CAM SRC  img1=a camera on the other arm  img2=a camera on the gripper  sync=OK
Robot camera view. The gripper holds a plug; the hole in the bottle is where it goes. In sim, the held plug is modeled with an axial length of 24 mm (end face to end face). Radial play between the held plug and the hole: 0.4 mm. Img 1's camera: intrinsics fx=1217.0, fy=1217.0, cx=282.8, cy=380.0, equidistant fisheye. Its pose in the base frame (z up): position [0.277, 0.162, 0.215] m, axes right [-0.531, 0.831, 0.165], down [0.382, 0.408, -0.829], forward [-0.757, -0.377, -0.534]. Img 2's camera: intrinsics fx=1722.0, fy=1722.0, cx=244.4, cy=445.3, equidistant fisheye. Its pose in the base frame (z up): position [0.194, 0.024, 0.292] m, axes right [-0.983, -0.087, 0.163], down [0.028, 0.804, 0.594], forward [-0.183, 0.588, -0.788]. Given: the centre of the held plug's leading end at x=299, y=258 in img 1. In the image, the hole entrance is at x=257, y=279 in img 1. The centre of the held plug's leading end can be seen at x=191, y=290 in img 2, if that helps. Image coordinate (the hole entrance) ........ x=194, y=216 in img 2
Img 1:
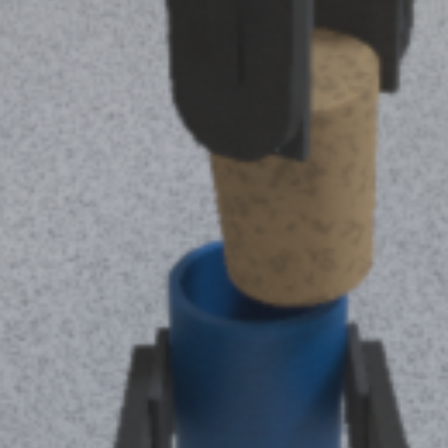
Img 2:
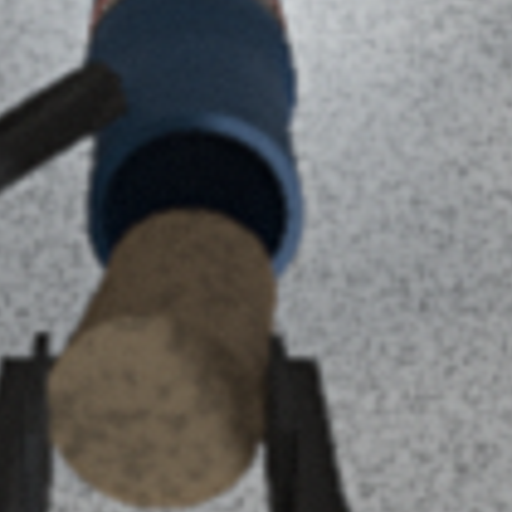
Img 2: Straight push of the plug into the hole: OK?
No. Tilt the plug's back end 8° right, pivoting on its leading end. Shift the plug 1 mm right and 6 mm to the near side. Then guide it straight in.
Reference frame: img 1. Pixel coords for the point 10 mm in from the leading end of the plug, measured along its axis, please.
x=295, y=184
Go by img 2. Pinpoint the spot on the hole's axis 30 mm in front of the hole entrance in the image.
x=201, y=362
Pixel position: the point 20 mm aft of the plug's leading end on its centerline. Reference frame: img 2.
x=160, y=392
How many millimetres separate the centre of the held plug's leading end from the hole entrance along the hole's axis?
5 mm
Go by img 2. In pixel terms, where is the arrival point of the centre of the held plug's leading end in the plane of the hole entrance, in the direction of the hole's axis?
x=191, y=270
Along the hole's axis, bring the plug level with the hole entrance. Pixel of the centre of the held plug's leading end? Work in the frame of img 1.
x=299, y=294
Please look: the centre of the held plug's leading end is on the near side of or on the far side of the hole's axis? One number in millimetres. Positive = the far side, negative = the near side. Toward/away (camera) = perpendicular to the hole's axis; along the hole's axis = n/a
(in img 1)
-3
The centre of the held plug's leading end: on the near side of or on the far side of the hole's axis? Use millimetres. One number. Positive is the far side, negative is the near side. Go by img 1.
-3
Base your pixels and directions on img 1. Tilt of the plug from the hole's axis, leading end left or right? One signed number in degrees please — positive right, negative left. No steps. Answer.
+4
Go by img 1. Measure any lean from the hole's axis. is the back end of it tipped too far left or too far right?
left
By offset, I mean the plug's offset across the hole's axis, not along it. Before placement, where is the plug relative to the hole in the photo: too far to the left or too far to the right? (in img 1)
It's too far to the right.
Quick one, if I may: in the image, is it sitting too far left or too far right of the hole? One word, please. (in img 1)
right
